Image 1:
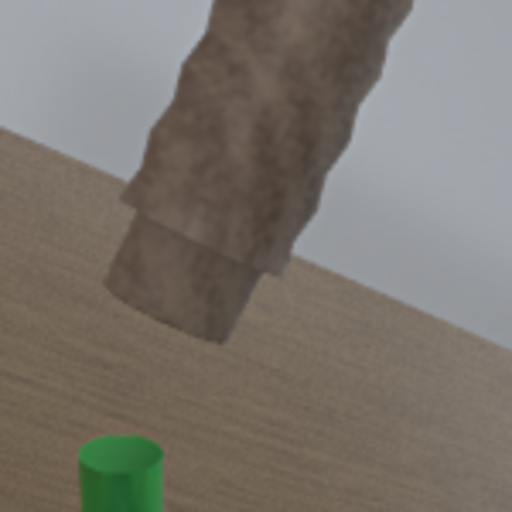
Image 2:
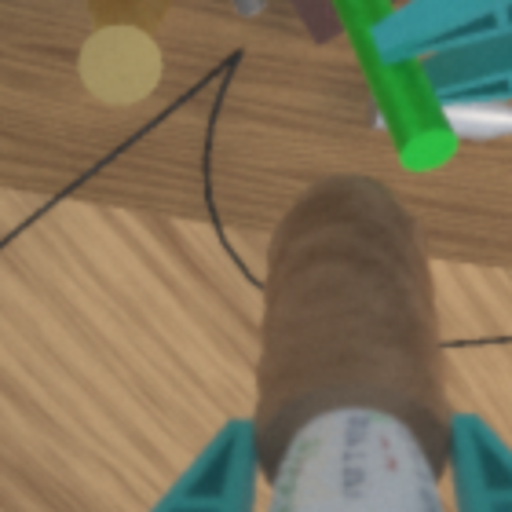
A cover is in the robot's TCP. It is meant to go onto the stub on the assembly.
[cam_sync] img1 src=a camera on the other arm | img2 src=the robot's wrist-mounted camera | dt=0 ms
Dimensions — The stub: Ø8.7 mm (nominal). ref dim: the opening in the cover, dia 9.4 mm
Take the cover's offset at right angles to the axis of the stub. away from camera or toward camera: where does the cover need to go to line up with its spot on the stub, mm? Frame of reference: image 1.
toward camera, 14.5 mm
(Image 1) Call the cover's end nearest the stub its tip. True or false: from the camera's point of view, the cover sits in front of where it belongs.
False
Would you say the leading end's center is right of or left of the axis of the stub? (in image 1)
right
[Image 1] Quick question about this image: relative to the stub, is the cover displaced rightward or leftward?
It's displaced rightward.
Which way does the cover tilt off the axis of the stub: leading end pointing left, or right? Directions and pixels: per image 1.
left
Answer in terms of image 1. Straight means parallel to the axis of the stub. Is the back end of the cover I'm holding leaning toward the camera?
No.
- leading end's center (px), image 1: (164, 312)
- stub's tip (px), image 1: (120, 453)
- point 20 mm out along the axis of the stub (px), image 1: (116, 267)
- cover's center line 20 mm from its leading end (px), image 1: (243, 151)
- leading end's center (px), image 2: (347, 223)
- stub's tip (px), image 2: (429, 150)
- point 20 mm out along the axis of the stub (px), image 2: (479, 261)
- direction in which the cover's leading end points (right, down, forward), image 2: [-0.01, -0.37, 0.93]
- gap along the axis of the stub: 10.0 mm
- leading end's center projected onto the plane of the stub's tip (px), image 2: (326, 167)
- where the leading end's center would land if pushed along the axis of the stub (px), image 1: (165, 394)
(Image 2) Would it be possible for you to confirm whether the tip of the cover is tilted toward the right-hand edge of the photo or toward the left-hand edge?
It is tilted toward the right-hand edge.
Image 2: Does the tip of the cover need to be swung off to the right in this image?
No.
